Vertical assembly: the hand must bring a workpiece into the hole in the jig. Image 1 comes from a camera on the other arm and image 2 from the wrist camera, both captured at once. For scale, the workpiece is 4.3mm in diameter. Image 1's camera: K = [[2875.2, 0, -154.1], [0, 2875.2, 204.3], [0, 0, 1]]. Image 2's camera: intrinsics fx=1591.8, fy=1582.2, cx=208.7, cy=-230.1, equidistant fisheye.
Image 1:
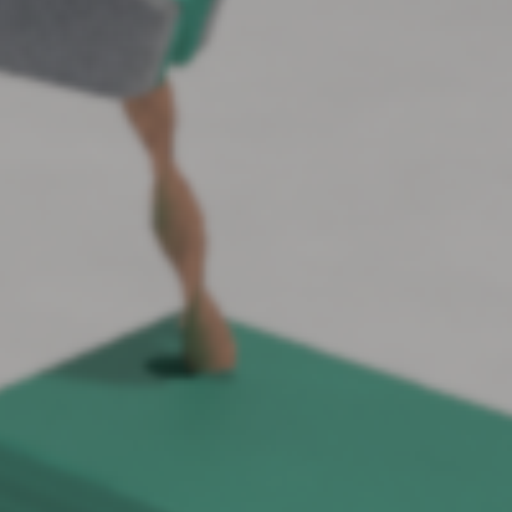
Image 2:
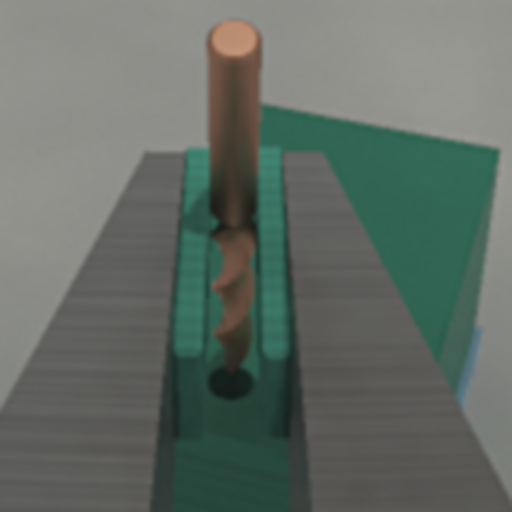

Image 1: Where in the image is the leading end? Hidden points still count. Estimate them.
(212, 366)

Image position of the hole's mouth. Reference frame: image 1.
(174, 367)

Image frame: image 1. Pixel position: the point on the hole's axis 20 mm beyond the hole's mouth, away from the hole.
(184, 138)

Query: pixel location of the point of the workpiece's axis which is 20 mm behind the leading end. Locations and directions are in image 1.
(156, 135)

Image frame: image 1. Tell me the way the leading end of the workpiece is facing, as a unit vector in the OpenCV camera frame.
[0.25, 0.94, 0.22]

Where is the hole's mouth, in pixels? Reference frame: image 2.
(230, 382)

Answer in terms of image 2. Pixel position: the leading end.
(232, 354)

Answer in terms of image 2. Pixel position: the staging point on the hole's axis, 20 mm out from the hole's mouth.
(231, 252)

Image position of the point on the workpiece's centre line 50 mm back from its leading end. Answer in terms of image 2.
(234, 98)

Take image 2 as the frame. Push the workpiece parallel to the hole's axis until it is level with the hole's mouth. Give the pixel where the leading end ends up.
(232, 359)

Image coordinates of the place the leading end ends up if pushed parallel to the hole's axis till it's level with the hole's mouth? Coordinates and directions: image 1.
(212, 375)

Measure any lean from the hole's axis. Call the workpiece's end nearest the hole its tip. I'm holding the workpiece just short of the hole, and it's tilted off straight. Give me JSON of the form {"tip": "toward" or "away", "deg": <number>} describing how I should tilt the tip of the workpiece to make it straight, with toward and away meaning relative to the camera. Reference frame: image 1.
{"tip": "away", "deg": 6}

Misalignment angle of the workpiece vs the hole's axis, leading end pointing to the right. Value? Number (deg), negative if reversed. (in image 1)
+16

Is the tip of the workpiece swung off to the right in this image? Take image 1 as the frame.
Yes.

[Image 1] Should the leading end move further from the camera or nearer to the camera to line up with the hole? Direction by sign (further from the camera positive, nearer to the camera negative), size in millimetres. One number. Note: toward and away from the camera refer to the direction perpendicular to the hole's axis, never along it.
+1.3
